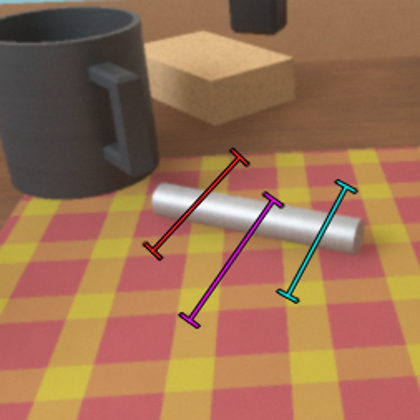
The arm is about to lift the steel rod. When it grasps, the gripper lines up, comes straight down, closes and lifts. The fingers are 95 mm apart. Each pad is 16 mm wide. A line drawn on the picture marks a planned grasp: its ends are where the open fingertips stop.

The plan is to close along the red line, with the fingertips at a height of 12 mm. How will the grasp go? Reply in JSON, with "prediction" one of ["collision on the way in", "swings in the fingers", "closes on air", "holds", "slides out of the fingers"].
{"prediction": "slides out of the fingers"}
